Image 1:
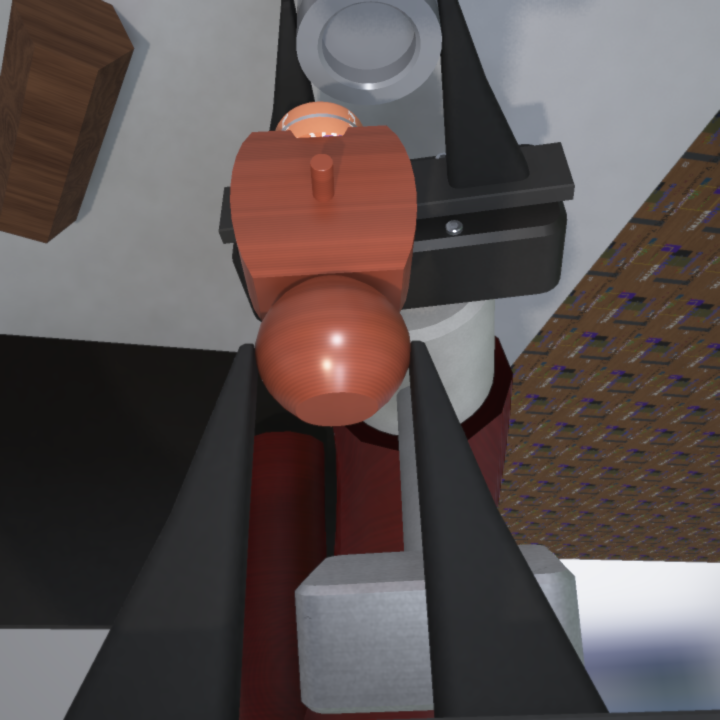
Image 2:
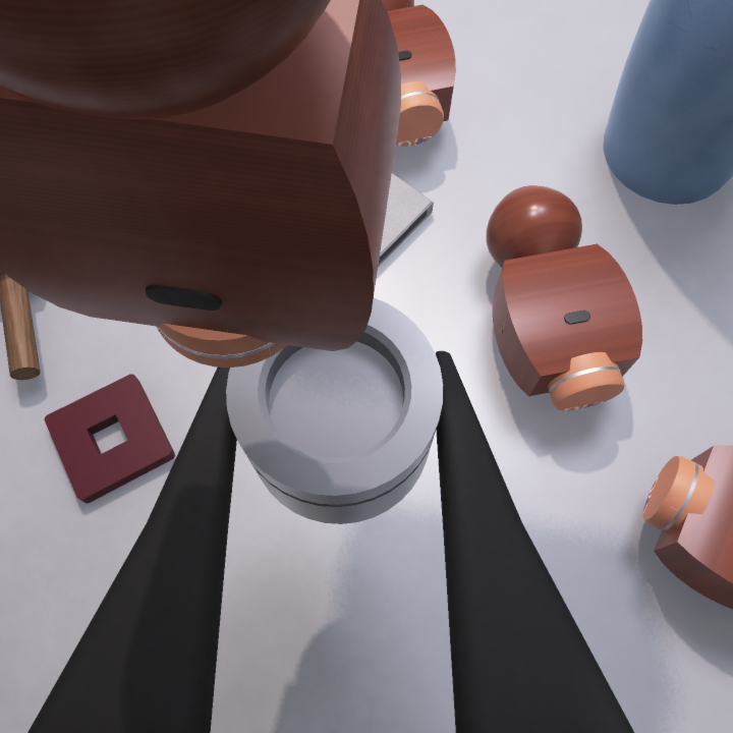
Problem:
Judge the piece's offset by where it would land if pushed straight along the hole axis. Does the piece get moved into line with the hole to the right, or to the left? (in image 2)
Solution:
right
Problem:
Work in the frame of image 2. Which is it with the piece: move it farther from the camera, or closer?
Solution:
Move it closer to the camera, 4.7 mm.
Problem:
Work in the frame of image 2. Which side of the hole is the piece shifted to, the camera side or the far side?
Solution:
The far side, 4.7 mm.
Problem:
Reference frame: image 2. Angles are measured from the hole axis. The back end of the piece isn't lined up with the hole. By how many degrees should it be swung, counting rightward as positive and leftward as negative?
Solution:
-2°
